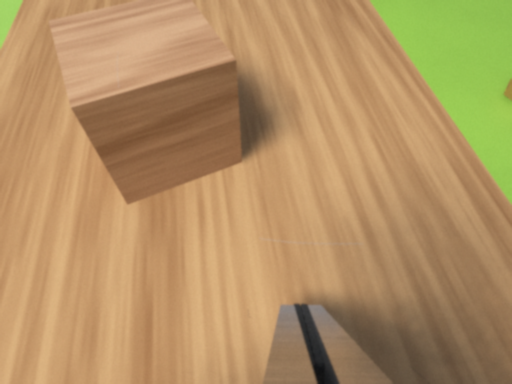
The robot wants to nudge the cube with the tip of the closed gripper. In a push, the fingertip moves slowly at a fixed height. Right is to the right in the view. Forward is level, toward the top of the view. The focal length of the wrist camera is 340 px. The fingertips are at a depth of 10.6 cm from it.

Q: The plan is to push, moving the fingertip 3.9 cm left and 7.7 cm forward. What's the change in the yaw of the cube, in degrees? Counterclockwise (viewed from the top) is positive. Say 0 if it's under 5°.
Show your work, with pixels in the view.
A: The push goes from (299, 315) to (198, 136).
In the view, it goes mostly up.
The center of mass is at (155, 98). Projected to the push's height, it's at (162, 122).
The push's line passes right of the center of mass.
Pushing up, right of the center of mass, turns it counterclockwise.
Answer: 8

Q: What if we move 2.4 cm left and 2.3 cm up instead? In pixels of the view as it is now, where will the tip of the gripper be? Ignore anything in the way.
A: (215, 290)

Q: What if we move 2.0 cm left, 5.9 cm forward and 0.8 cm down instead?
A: (240, 179)

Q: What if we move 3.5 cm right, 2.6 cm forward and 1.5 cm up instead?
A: (409, 218)

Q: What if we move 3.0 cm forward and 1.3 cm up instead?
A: (297, 212)
